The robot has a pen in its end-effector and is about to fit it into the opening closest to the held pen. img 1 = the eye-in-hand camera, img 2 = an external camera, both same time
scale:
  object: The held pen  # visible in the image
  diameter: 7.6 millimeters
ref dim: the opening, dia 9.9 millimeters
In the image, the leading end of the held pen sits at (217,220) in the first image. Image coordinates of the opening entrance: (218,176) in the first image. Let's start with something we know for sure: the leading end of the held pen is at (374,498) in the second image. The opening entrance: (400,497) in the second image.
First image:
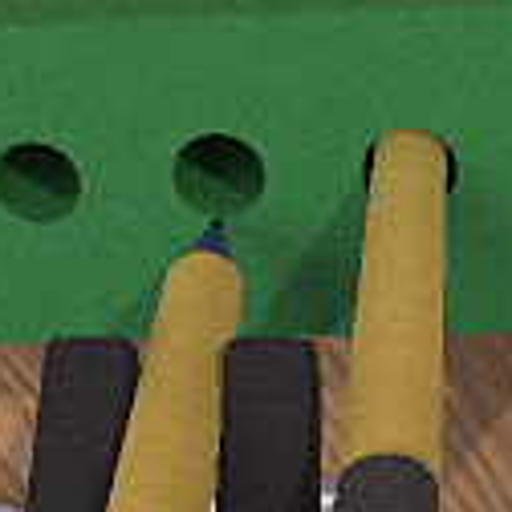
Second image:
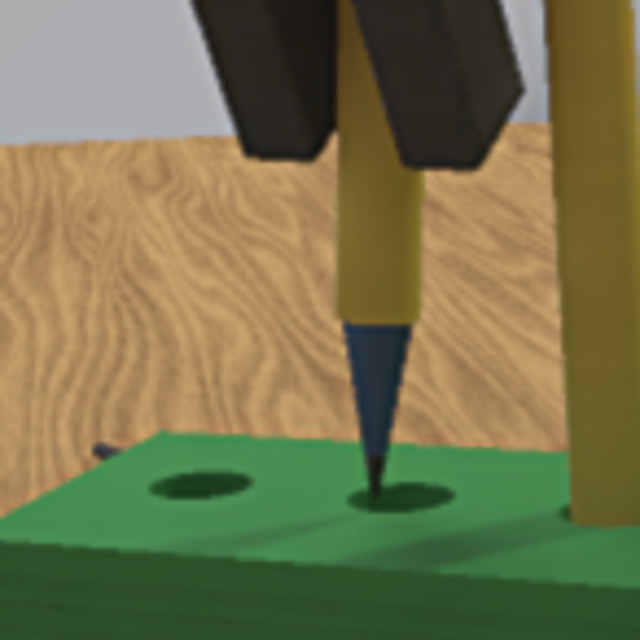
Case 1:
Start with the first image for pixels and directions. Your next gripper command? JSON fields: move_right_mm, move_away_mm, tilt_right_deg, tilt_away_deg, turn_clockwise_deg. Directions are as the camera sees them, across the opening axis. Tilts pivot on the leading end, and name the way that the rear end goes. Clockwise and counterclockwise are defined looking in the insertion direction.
{"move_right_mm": -1.3, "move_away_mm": -4.5, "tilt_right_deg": -2, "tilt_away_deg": 5, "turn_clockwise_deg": 0}
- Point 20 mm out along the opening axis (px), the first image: (189,268)
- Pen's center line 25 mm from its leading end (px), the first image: (194,330)
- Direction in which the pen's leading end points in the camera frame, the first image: [-0.04, -0.46, 0.89]
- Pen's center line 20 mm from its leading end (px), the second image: (378,273)
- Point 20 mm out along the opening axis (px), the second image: (386,277)
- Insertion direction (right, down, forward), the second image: [0.08, 0.99, 0.15]
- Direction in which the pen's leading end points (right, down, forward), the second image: [-0.01, 0.99, 0.13]
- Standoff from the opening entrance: 1 mm
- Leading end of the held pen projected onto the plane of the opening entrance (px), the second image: (375,511)
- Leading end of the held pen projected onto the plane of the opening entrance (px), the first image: (219,215)
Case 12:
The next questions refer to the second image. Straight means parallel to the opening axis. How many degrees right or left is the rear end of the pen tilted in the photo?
4.7° right.
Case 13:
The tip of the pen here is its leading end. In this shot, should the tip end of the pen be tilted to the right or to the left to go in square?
It should be tilted to the right.
